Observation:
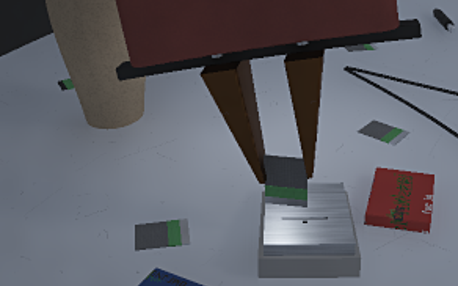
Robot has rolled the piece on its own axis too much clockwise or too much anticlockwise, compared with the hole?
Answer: clockwise
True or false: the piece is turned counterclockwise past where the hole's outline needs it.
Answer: False
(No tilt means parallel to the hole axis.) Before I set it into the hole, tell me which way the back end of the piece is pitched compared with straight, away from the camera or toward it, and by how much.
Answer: Toward the camera by 10°
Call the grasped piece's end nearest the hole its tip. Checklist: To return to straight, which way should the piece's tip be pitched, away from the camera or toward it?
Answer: The tip should be pitched 10° toward the camera.
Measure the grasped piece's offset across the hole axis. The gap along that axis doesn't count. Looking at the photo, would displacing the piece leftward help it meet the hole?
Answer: No
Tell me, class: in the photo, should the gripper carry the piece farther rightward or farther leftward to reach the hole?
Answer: It should carry it farther rightward.
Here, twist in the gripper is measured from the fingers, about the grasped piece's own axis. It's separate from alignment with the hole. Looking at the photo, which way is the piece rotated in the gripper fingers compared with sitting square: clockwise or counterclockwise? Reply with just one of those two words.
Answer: clockwise
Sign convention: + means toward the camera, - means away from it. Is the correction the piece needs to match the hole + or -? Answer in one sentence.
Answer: The correction is +.
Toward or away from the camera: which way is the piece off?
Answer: Away from the camera
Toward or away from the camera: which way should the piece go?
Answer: Toward the camera
